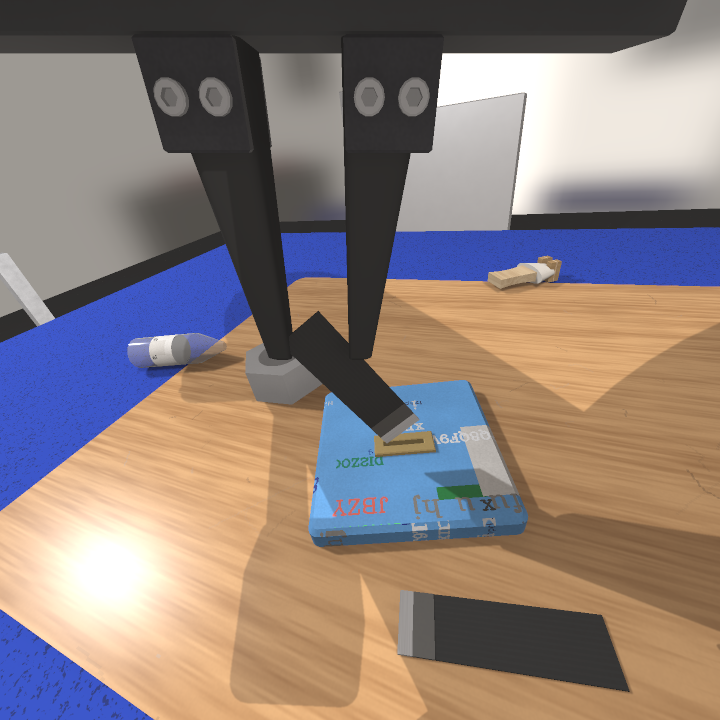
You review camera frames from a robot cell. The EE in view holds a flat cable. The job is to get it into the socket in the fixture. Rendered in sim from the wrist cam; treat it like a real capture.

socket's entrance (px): x=403, y=441
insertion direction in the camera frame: [0.12, 0.81, 0.57]
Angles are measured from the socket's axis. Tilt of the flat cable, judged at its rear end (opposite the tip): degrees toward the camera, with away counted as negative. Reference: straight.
2.0°
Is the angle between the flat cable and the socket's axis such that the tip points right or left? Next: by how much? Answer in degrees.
right, 30.5°
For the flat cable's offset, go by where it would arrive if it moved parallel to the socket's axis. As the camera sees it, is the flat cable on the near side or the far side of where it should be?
the near side
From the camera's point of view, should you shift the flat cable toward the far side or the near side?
The far side
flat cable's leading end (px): x=402, y=431
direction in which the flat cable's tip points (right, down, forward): [0.61, 0.65, 0.45]
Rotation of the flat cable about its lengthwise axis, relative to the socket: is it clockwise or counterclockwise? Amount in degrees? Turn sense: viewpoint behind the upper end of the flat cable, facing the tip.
counterclockwise, 12.7°
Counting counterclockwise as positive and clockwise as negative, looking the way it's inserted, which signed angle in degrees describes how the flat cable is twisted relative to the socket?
12.7°
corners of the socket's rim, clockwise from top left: x=383, y=441, x=423, y=438, x=424, y=442, x=383, y=445
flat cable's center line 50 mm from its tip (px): x=310, y=339
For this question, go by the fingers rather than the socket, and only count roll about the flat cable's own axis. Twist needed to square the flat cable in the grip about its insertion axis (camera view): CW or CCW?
CW
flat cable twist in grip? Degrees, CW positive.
-12.8°
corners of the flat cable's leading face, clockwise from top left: x=386, y=442, x=418, y=418, x=419, y=419, x=386, y=443
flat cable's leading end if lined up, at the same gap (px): x=401, y=416
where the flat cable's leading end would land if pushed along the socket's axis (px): x=404, y=457
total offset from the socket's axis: 8 mm
